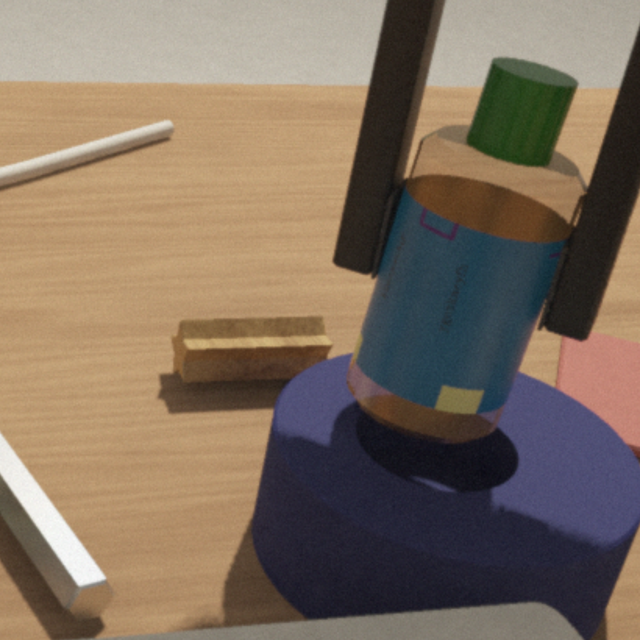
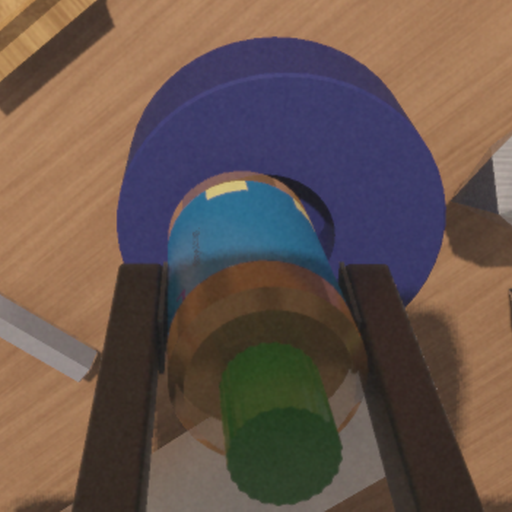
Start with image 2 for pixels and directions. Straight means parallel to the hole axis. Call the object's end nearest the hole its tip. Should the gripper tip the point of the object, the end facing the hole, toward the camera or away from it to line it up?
Toward the camera
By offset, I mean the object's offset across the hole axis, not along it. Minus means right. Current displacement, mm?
4 mm
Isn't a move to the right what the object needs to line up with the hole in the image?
Yes
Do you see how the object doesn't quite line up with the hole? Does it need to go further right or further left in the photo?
It needs to go further right.
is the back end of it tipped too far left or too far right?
right
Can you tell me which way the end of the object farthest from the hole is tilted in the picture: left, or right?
Right
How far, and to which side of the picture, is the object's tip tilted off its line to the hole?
3° to the left
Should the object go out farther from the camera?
Yes
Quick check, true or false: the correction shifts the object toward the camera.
False
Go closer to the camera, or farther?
Farther.
